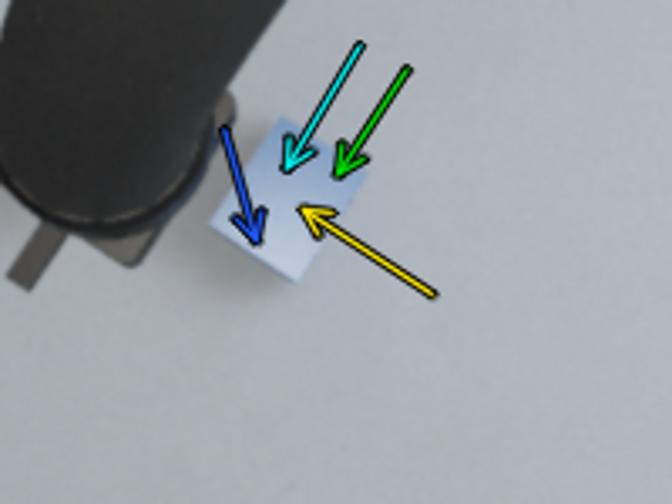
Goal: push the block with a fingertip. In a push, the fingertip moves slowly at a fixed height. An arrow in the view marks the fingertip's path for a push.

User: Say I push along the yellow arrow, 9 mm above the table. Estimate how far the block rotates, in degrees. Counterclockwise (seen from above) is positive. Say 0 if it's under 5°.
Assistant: 0
